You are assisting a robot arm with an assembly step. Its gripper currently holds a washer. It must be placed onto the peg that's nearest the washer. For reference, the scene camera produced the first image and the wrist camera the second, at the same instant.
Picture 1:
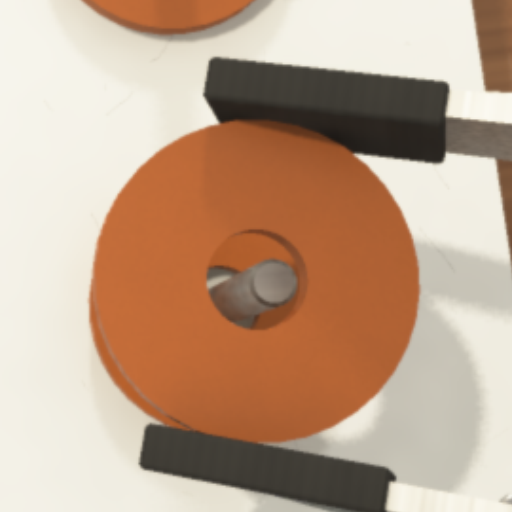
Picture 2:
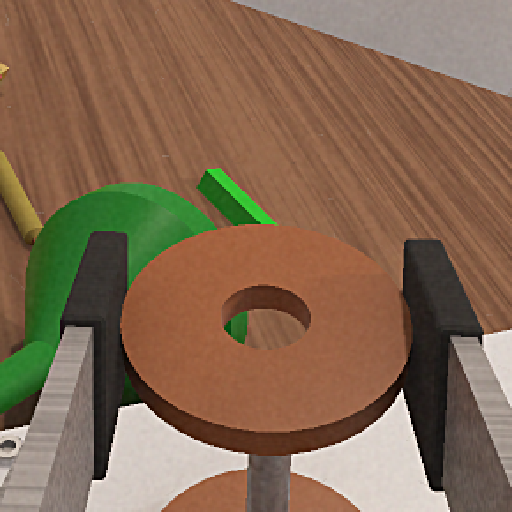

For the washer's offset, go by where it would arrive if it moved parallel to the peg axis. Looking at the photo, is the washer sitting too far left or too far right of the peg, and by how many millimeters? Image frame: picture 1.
Too far left, 4.1 mm
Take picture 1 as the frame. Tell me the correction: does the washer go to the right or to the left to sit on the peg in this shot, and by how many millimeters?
To the right, 4.1 millimeters
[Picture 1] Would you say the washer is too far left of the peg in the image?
Yes
